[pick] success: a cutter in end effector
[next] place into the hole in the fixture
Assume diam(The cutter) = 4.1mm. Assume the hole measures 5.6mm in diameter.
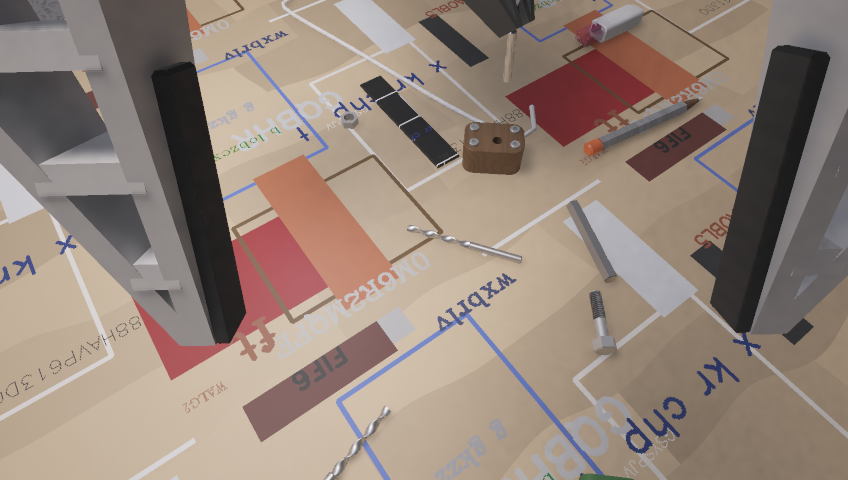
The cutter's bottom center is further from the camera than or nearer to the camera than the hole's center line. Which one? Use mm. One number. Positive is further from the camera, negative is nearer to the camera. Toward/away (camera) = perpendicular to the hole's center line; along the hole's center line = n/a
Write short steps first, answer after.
Bottom at (506, 80), hole at (497, 140)
Gap along the axis ≈ 41.9 mm
Pushed straight in, it lands at (496, 140)
Its miss has a component of 0.2 px further from the camera
Scale that way ≈ 1.31 px/mm
Offset = 0.2 / 1.31 = 0.2 mm
Answer: 0.2
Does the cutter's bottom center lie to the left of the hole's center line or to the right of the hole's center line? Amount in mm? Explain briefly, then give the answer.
Bottom at (506, 80), hole at (497, 140)
Gap along the axis ≈ 41.9 mm
Pushed straight in, it lands at (496, 140)
Its miss has a component of 0.7 px to the left
Scale that way ≈ 1.8 px/mm
Offset = 0.7 / 1.8 = 0.4 mm
Answer: 0.4 mm left
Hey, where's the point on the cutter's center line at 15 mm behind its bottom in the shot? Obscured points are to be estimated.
(509, 54)
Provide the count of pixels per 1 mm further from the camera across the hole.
1.3
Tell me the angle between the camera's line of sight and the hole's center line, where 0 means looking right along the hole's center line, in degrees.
44
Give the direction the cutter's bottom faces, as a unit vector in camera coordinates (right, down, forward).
[0.03, 0.55, 0.83]
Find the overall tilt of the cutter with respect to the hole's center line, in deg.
2
